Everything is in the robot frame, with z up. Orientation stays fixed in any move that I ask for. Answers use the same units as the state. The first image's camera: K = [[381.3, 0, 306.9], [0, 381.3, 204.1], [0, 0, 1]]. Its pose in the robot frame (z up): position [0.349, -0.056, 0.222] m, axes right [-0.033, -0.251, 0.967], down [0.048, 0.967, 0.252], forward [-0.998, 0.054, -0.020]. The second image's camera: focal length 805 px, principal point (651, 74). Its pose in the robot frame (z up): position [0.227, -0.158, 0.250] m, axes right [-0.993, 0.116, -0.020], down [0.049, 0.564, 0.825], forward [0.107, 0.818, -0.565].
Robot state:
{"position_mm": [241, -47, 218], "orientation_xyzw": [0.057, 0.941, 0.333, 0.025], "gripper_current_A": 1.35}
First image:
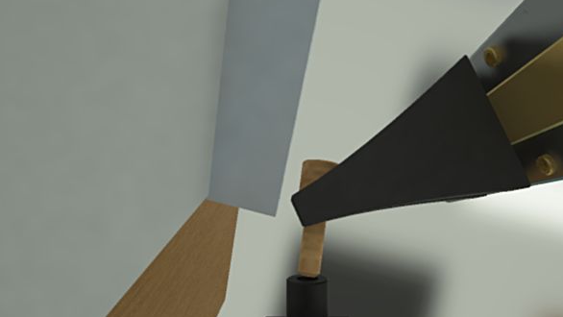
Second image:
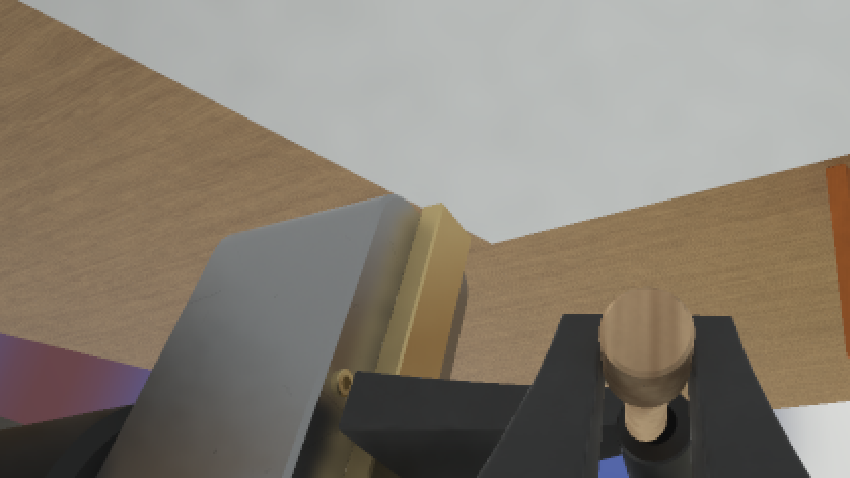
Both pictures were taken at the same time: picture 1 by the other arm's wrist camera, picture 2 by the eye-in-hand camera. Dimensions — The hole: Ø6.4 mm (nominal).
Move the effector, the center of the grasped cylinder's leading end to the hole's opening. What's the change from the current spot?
[-1, 1, 0]
